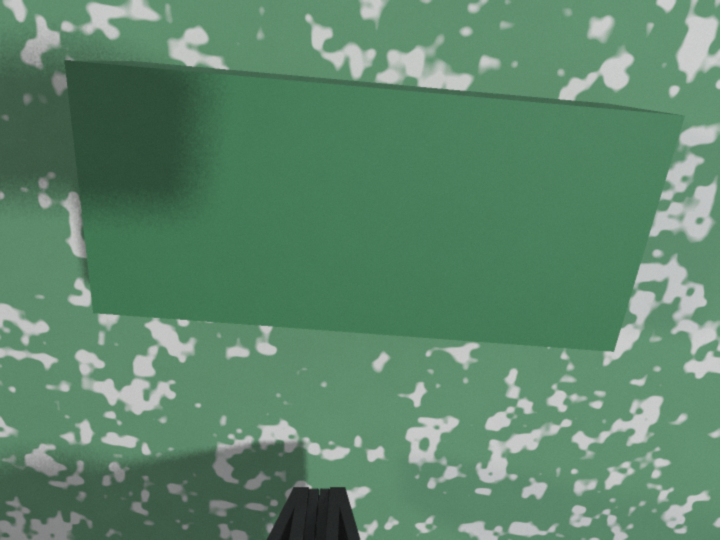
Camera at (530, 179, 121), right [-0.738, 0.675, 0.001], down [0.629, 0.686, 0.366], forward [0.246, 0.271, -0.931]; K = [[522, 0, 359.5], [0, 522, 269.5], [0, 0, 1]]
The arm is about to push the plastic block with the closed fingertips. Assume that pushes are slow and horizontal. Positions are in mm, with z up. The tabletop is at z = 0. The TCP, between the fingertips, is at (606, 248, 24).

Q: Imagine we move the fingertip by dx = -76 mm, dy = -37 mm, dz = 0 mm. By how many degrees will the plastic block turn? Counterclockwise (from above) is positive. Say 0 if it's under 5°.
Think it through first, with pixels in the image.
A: The push goes from (320, 512) to (473, 199).
In the image, it goes mostly up.
The center of mass is at (367, 201). Projected to the push's height, it's at (367, 213).
The push's line passes right of the center of mass.
Pushing up, right of the center of mass, turns it counterclockwise.
Answer: 33
